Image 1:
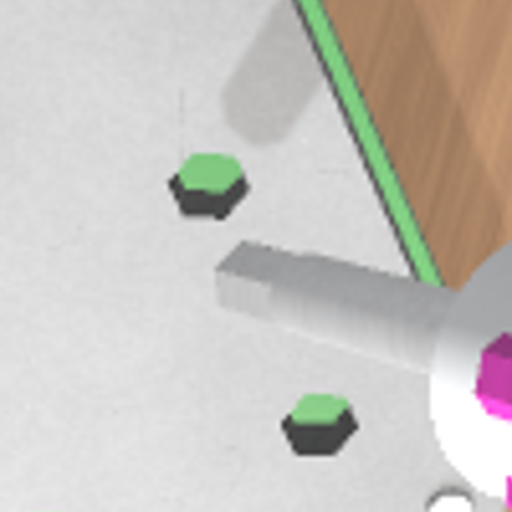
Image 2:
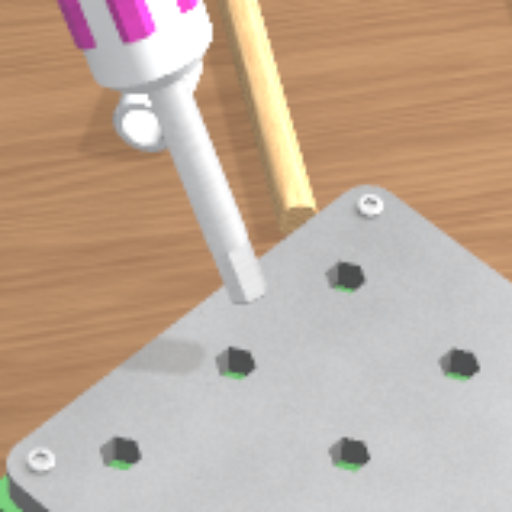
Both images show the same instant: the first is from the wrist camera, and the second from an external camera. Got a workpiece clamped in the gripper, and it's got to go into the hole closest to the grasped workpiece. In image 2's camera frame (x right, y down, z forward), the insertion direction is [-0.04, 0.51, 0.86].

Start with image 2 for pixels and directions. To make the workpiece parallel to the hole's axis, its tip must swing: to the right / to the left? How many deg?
left, 24°

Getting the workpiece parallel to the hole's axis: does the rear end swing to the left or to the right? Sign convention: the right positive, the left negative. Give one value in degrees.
24

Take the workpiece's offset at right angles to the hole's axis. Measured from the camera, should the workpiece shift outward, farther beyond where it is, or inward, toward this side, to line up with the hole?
Inward

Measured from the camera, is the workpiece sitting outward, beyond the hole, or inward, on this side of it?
Outward

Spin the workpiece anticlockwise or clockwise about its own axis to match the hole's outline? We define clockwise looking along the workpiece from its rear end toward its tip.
anticlockwise

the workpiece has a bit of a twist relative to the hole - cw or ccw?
cw

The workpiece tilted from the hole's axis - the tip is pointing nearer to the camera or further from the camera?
nearer

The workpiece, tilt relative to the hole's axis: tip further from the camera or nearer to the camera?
nearer
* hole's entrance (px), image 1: (209, 186)
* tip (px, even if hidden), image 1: (244, 276)
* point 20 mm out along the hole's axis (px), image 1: (205, 281)
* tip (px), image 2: (250, 295)
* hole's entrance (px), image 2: (235, 363)
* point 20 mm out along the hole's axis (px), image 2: (240, 283)
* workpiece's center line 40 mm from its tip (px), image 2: (162, 77)
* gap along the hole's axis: 12.2 mm
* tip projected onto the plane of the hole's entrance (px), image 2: (246, 343)
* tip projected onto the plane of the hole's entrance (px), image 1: (244, 219)

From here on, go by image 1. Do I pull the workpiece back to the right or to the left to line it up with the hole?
left

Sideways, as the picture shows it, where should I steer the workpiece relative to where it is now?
Further left

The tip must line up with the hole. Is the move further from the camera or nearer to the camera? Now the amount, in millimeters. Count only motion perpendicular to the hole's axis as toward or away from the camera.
nearer, 3.4 mm

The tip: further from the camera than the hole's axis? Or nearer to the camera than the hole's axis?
further
